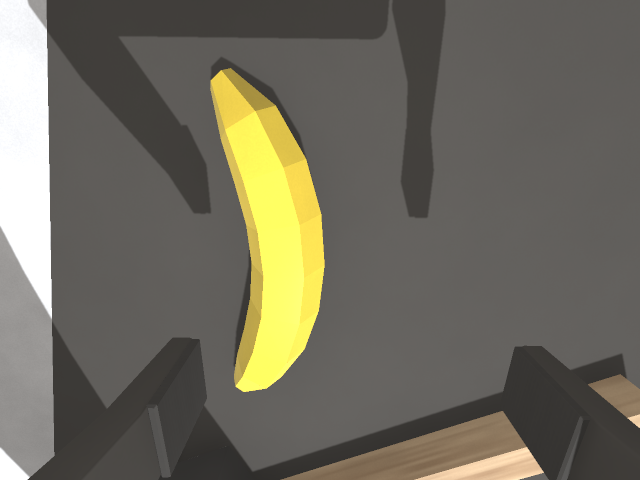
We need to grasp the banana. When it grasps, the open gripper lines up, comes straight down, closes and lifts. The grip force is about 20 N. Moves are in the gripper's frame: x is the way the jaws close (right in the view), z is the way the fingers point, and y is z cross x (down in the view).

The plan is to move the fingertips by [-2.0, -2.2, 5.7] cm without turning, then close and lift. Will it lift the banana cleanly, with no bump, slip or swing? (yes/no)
yes

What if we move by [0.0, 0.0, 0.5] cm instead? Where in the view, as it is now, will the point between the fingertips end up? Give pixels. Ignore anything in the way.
[352, 362]

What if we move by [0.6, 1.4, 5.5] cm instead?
[355, 313]
